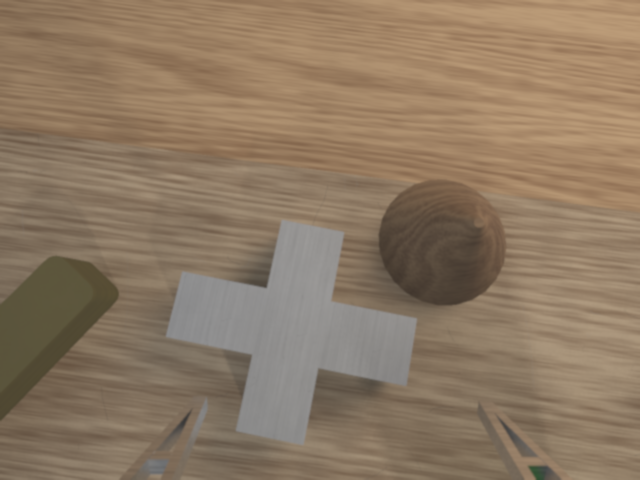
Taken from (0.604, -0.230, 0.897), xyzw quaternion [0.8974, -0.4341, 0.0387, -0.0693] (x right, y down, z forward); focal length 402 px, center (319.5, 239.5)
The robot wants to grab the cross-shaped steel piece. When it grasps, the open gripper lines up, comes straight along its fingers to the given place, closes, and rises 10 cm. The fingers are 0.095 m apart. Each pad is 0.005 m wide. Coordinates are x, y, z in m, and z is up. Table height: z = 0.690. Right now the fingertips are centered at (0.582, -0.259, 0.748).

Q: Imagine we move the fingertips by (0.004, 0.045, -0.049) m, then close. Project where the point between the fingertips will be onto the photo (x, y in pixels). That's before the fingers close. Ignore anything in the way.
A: (268, 311)

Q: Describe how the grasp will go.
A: A finger hits the cross-shaped steel piece on the way in.

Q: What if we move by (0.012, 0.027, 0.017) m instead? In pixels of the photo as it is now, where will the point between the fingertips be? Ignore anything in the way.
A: (301, 333)

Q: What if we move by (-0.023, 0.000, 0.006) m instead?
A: (300, 468)

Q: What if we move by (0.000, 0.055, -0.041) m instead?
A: (244, 306)

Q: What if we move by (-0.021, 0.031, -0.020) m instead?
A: (245, 384)

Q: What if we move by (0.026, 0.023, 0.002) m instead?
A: (337, 304)
